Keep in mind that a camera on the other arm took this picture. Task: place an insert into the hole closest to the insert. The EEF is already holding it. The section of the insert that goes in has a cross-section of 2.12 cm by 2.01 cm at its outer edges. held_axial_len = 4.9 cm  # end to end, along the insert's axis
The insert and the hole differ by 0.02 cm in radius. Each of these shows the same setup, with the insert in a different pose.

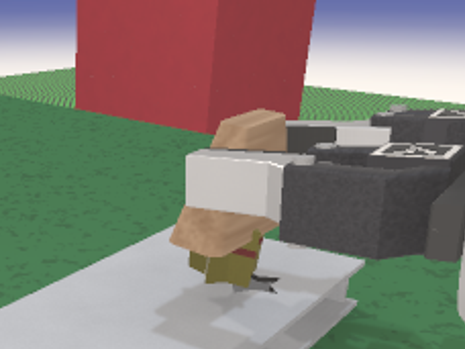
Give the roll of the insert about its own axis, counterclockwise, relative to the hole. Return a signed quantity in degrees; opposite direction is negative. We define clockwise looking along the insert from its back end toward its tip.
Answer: -1.4

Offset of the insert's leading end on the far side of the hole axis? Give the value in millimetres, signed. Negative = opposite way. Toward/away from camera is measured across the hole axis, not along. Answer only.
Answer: -11.6

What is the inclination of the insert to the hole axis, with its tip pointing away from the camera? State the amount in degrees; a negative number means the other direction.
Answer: 2.4
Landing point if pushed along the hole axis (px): (220,292)

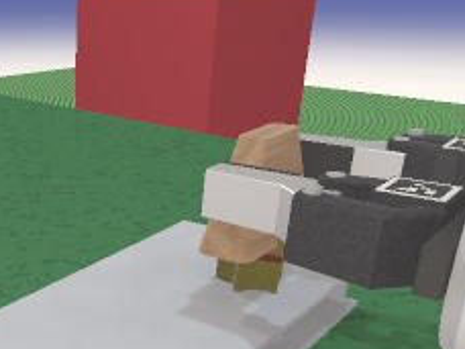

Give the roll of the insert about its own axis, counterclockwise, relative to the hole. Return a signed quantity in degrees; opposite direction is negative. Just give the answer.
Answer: 0.0

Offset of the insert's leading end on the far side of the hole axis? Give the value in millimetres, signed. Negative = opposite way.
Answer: -0.1

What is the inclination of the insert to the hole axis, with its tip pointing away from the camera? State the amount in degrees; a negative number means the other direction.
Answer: 0.1
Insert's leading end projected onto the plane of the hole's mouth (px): (250,281)

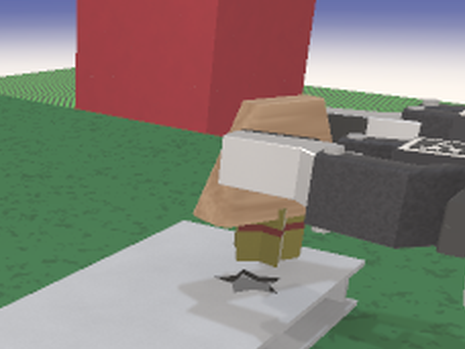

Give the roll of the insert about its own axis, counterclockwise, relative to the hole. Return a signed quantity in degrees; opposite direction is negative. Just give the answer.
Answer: -25.7

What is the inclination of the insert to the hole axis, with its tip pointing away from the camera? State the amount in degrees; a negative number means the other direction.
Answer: 0.0
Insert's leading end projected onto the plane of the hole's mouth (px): (259,281)

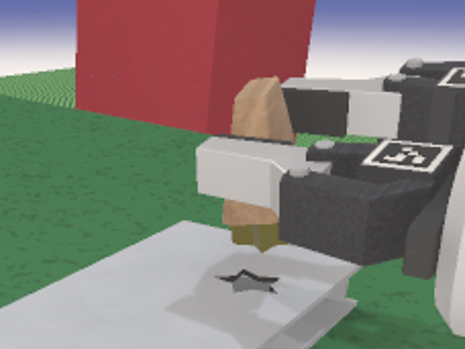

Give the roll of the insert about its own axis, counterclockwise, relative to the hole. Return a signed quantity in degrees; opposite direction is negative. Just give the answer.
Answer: 14.4

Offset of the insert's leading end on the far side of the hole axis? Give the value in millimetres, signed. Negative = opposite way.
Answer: 5.4

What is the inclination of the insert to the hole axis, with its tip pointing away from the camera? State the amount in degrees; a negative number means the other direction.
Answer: 4.4
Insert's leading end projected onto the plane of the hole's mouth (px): (262,277)

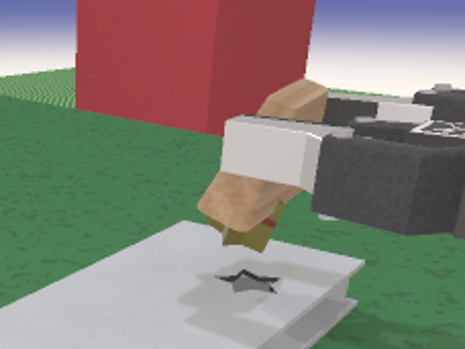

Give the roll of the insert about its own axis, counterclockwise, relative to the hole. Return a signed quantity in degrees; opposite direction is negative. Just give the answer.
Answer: 0.8

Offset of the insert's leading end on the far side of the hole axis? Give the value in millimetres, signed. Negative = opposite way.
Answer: 2.1

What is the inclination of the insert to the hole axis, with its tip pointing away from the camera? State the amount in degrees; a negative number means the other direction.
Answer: 12.6
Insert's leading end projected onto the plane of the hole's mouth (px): (233,277)

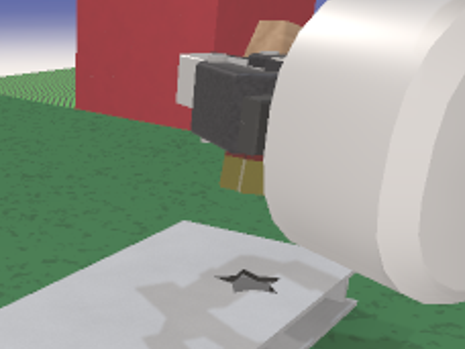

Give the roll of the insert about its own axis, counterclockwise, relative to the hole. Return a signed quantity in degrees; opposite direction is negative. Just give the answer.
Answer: -0.2

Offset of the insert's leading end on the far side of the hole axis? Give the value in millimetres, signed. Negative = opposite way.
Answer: 1.0

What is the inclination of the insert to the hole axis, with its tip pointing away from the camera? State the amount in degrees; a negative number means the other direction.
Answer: -10.8
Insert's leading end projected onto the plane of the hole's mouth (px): (244,280)

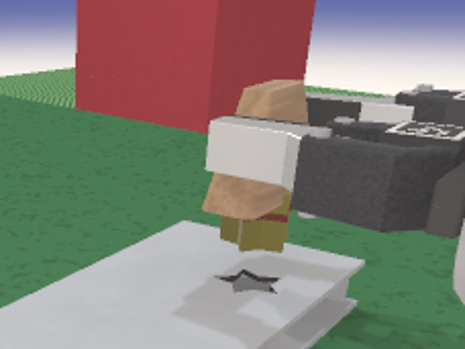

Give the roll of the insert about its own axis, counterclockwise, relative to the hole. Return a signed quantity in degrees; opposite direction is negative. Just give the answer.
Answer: 0.0

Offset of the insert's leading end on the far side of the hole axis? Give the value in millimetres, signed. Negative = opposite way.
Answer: 0.0

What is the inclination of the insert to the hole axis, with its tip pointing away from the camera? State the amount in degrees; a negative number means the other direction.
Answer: 0.0
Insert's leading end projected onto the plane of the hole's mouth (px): (249,281)

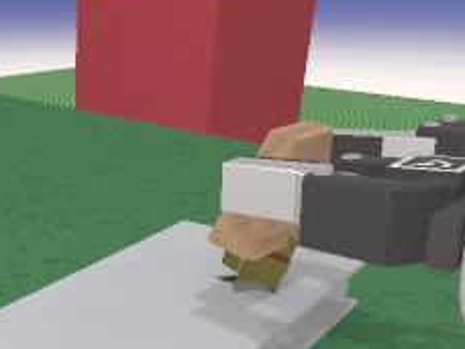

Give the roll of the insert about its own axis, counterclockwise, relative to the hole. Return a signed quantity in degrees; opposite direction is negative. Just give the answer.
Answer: -5.1

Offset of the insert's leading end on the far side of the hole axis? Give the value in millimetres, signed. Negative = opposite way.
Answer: 2.4

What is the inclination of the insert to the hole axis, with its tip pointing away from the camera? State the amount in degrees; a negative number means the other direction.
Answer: 4.2
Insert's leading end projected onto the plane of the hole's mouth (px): (253,279)
